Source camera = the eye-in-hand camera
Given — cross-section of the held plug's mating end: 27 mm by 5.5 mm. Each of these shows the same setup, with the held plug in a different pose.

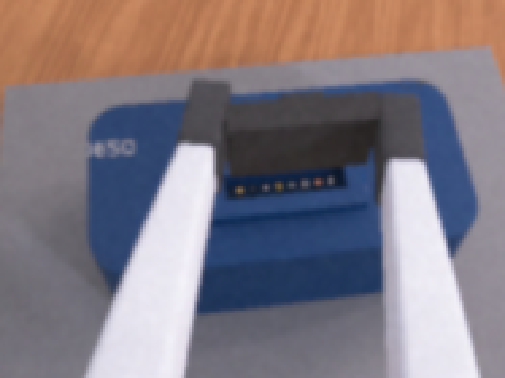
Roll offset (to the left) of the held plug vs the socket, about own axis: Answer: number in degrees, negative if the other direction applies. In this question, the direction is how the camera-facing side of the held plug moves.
-1
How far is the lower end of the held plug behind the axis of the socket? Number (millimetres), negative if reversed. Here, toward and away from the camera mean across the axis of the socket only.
-7.2
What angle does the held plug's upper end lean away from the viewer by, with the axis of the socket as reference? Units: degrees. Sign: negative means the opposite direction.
+2
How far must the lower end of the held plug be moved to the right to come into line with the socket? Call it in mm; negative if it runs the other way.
-1.9
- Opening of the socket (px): (285, 182)
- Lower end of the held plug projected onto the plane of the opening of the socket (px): (291, 211)
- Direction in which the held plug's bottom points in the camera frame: [-0.13, 0.62, 0.77]

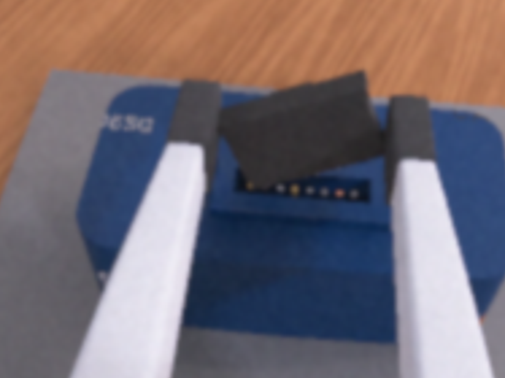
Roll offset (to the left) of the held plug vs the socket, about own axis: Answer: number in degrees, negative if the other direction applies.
-4
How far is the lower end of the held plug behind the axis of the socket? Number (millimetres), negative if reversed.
-1.1
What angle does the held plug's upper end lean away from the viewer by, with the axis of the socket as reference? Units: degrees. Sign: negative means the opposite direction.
+8
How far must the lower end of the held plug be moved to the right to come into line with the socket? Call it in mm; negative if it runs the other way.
-2.8
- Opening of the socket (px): (302, 185)
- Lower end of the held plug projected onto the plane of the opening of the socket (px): (316, 191)
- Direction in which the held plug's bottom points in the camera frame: [0.32, 0.77, 0.55]

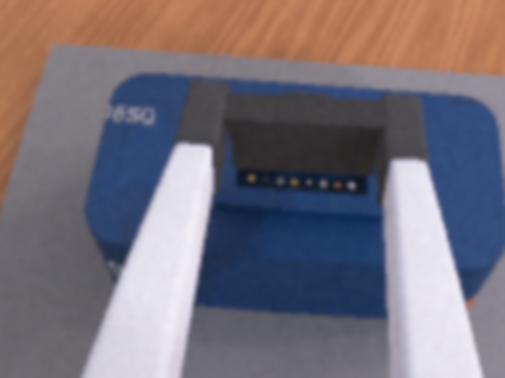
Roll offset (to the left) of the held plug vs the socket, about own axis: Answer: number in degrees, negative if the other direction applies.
0
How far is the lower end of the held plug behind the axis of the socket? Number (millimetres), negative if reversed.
-2.1
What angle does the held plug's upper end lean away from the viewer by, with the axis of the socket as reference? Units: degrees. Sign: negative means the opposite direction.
+2
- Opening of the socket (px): (302, 178)
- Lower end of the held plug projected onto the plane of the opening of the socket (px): (301, 187)
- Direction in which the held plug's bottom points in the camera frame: [-0.04, 0.64, 0.77]

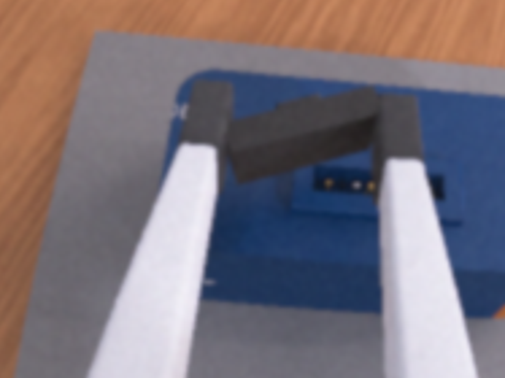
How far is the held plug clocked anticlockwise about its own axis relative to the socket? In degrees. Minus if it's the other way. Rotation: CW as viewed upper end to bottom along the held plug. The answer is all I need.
+21
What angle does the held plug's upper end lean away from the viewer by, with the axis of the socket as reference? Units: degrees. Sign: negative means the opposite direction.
-5
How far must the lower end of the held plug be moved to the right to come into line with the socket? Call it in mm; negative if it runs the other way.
+16.9
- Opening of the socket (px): (379, 182)
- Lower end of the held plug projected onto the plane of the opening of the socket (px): (297, 175)
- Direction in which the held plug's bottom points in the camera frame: [-0.09, 0.51, 0.86]

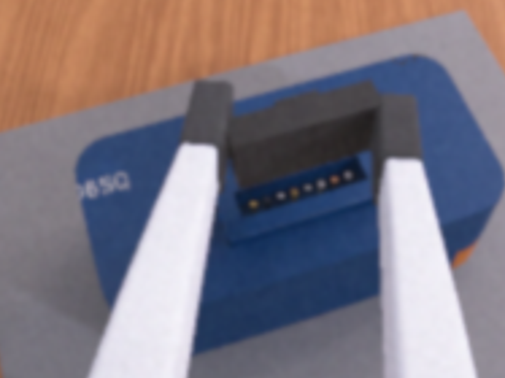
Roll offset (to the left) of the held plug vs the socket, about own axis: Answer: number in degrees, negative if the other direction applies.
0
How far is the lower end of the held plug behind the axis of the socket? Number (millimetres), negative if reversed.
0.0
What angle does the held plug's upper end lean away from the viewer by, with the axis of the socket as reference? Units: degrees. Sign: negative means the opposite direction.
0
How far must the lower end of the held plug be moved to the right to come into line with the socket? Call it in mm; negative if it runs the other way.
+0.3
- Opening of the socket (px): (301, 186)
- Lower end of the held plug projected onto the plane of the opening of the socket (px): (299, 185)
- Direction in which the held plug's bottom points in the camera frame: [-0.06, 0.60, 0.80]
